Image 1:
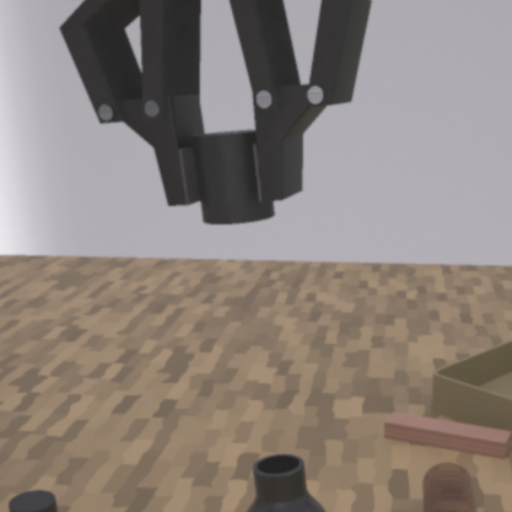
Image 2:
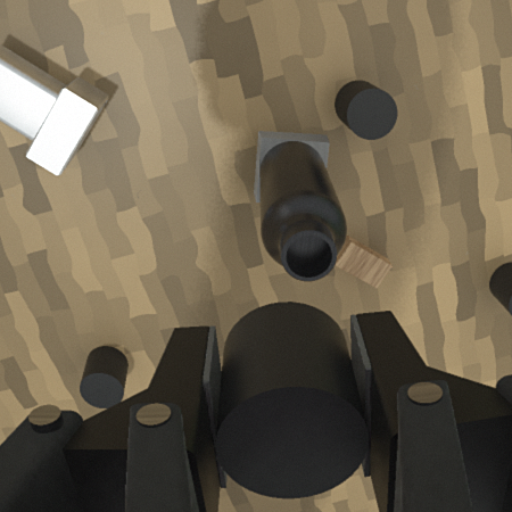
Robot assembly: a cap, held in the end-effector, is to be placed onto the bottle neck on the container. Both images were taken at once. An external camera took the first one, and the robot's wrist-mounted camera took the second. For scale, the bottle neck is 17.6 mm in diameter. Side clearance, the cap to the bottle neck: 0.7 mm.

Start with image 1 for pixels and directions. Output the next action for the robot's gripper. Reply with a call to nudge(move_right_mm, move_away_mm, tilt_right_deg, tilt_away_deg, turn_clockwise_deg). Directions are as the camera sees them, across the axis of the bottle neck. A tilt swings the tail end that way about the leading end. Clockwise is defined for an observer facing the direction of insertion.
nudge(3.6, -18.3, 0, 0, 0)
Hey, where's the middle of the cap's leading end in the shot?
(239, 218)
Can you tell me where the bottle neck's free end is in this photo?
(278, 464)
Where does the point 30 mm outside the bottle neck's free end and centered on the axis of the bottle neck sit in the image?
(268, 380)
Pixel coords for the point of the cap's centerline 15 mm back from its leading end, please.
(233, 169)
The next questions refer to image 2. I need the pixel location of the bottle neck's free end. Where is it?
(309, 256)
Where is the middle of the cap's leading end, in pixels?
(285, 355)
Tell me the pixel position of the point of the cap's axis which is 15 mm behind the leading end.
(289, 403)
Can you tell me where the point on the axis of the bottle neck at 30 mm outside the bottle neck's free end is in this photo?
(318, 302)
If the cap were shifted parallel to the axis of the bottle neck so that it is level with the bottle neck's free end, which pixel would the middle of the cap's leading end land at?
(274, 211)
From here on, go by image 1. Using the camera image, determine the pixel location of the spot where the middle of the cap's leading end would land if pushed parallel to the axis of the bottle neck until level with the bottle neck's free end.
(265, 444)
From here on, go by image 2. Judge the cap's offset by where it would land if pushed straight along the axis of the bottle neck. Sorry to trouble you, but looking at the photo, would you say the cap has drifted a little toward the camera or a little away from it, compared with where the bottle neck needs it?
toward
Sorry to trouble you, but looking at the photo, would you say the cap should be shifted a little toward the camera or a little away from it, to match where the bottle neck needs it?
away
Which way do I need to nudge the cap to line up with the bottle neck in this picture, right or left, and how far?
Right, 9 mm
